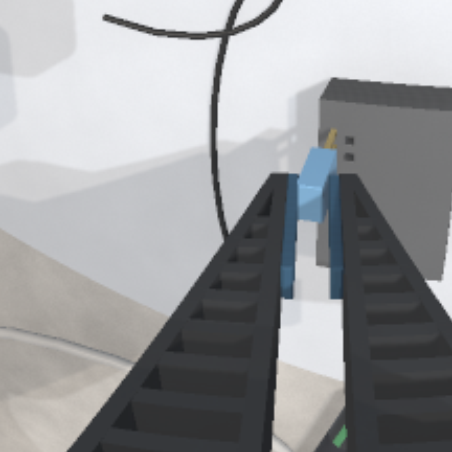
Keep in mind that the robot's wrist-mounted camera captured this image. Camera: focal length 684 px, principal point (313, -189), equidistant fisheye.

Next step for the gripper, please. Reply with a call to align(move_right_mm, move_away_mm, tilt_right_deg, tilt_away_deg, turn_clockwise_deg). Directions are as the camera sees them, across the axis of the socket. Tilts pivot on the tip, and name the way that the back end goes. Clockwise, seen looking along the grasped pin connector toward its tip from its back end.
align(4.6, 1.6, -3, -7, 0)
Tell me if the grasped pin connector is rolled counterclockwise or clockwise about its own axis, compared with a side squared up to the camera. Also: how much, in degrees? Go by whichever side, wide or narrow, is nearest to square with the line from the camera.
counterclockwise, 16 degrees
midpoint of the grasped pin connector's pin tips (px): (334, 139)
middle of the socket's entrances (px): (349, 149)
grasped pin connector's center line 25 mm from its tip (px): (311, 200)
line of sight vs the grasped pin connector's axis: 38 degrees
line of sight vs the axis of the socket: 32 degrees
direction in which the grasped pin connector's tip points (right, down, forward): [0.23, -0.16, 0.96]
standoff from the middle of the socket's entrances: 0.6 mm
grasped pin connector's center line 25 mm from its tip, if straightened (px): (309, 189)
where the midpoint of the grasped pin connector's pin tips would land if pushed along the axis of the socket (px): (334, 138)
